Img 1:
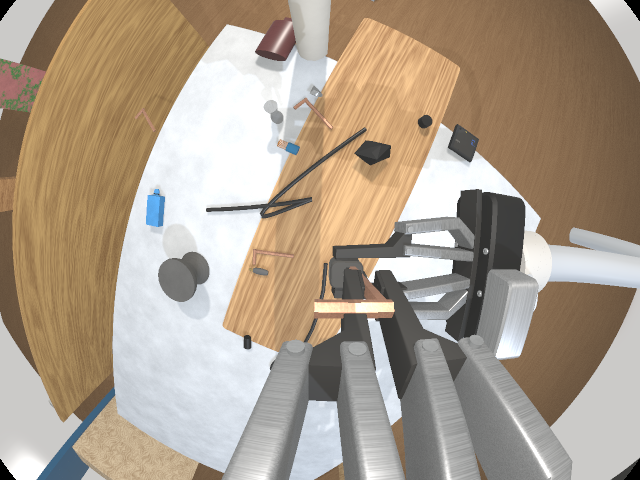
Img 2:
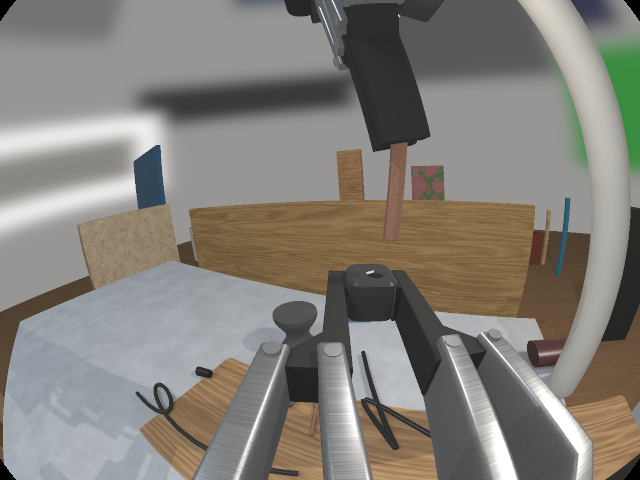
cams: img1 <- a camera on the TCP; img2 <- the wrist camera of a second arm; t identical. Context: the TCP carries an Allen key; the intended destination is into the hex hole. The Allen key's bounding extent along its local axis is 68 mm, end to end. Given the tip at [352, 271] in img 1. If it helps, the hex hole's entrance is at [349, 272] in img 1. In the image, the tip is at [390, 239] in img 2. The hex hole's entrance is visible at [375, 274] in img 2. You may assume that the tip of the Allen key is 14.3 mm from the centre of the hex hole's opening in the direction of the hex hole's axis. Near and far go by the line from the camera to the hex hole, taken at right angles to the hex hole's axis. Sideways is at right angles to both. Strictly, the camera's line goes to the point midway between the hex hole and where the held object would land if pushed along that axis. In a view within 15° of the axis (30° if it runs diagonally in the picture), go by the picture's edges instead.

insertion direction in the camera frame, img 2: [0.00, 0.97, 0.26]

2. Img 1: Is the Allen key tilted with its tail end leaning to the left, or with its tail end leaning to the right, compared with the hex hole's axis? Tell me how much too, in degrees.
right, 2.1°

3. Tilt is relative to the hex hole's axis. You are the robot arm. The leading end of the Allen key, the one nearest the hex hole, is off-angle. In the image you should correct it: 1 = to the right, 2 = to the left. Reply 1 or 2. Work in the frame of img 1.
1
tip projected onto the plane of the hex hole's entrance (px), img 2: [387, 274]

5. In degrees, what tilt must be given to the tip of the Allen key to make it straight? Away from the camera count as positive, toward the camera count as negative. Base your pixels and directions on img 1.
-2.0°

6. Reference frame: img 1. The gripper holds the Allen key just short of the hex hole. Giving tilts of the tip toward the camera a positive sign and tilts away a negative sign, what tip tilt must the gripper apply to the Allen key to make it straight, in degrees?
+2.0°

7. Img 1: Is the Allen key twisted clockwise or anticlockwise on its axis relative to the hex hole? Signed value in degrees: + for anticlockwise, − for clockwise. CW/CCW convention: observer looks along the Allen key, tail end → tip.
0.0
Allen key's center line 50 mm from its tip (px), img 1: [372, 296]
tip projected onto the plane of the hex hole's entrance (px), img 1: [349, 265]
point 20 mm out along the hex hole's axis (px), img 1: [353, 281]
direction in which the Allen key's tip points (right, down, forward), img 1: [-0.02, -0.07, 1.00]
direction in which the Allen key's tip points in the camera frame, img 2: [-0.05, 0.96, 0.27]
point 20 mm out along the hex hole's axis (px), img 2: [379, 224]

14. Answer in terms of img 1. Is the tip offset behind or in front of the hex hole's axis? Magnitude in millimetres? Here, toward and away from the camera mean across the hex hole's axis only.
in front, 4 mm
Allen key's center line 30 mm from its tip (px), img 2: [398, 159]
